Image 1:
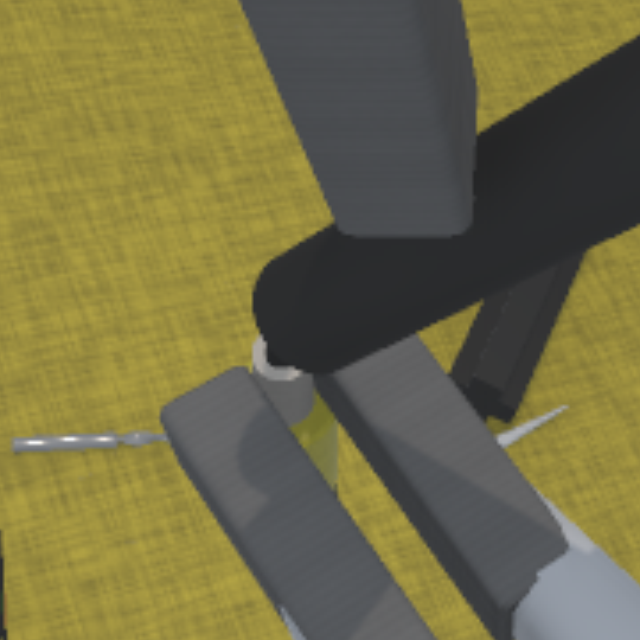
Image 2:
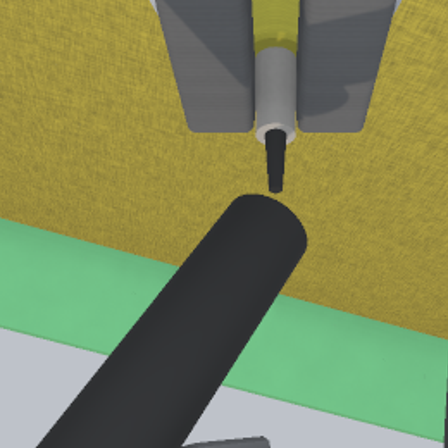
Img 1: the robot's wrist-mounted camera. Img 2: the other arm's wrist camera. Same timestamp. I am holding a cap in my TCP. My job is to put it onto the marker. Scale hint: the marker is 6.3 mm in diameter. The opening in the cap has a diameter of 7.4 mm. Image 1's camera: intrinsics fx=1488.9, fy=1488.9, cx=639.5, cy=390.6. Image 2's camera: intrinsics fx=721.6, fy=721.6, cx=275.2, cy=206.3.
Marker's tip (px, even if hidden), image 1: (279, 319)
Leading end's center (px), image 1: (308, 314)
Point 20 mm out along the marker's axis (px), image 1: (272, 226)
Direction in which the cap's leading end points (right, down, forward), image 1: [-0.68, 0.25, 0.68]
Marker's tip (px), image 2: (275, 190)
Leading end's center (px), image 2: (267, 228)
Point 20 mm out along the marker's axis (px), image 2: (275, 331)
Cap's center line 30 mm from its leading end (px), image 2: (133, 416)
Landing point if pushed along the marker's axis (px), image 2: (268, 176)
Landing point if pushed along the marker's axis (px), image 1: (308, 345)
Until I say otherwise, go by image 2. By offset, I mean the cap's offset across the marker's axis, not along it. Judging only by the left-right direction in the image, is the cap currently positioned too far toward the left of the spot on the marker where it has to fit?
Yes
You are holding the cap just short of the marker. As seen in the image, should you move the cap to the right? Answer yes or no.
Yes
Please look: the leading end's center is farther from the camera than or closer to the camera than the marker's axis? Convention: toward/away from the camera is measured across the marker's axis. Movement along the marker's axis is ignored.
Closer
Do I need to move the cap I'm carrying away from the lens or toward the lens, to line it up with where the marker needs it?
I need to move it away from the lens.
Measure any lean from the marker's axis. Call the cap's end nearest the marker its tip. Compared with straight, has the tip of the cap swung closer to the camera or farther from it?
farther
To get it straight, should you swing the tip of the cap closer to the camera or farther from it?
closer
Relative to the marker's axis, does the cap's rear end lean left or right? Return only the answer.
Left
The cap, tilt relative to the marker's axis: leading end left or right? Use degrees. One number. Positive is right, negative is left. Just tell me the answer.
26
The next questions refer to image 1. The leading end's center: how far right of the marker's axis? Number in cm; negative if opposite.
0.26
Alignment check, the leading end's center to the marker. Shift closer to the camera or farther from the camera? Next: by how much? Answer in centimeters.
Farther, 0.26 cm
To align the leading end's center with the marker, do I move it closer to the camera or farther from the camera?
Farther
